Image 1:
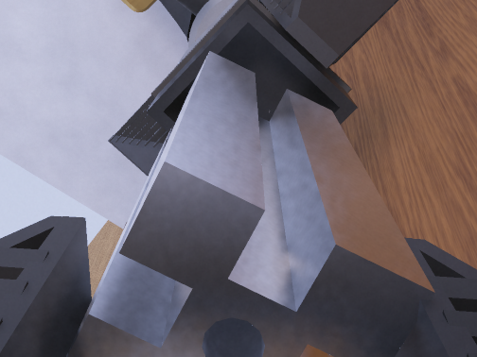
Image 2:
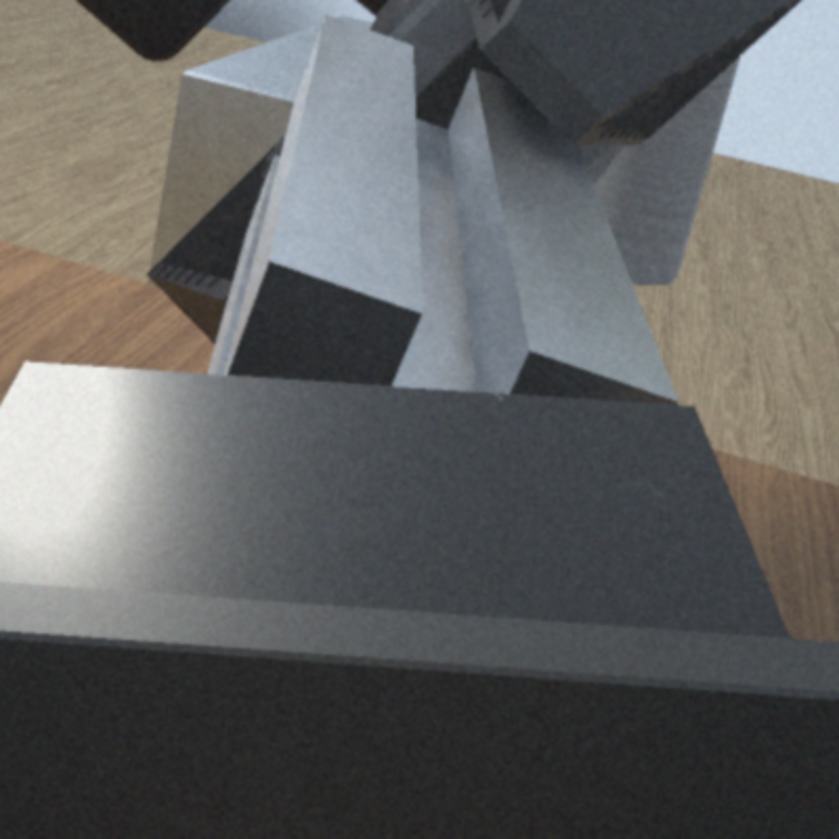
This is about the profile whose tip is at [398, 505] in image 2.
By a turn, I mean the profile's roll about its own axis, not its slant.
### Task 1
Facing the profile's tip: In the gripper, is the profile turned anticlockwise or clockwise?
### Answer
Anticlockwise
